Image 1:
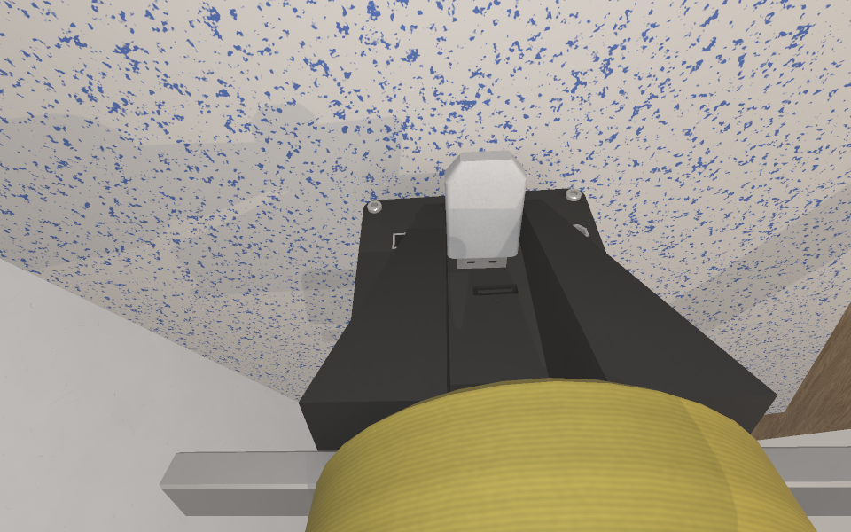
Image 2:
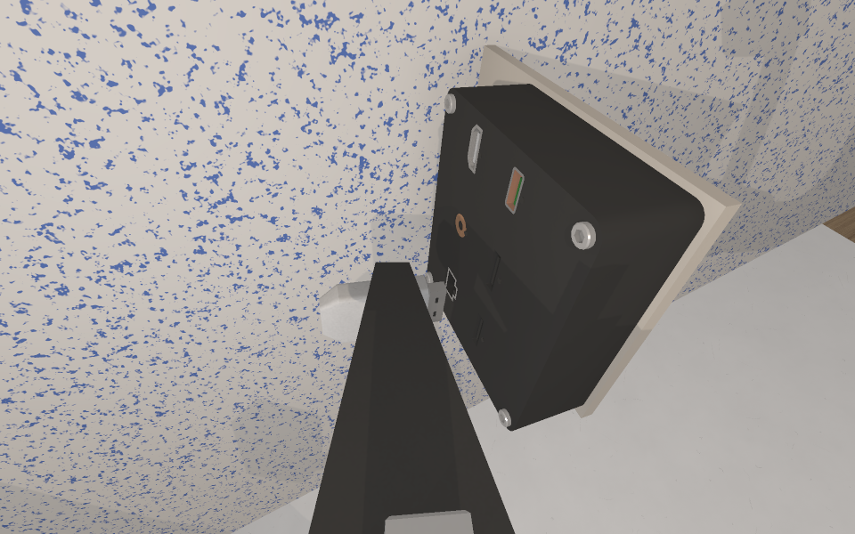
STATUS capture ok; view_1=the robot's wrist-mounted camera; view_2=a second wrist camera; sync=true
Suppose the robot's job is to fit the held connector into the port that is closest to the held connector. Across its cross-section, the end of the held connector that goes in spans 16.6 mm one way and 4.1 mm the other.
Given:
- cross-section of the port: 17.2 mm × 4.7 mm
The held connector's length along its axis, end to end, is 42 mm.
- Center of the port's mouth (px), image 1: [495, 289]
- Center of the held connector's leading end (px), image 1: [481, 264]
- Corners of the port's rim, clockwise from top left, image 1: [472, 286], [516, 283], [518, 293], [473, 295]
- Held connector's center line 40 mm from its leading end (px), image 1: [485, 161]
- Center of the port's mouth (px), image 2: [493, 271]
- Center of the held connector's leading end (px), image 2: [442, 301]
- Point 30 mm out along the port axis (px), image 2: [415, 288]
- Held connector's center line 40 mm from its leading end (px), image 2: [326, 316]
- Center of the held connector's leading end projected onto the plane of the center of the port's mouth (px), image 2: [493, 289]
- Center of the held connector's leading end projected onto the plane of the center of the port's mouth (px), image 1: [479, 297]
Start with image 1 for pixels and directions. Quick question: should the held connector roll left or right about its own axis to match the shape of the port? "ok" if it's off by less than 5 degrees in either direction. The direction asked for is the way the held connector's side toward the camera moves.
ok
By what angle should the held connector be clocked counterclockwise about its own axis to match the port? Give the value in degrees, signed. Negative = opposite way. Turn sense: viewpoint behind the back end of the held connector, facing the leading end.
2
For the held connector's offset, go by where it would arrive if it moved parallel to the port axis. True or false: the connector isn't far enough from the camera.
True
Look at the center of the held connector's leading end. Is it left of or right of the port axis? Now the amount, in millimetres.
Left, 5.9 mm
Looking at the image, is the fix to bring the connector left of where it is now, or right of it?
The fix is to bring it right.
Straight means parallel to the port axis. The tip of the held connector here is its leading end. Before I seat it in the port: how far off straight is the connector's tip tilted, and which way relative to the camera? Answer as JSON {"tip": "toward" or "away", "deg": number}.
{"tip": "toward", "deg": 7}
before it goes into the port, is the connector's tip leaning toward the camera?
yes
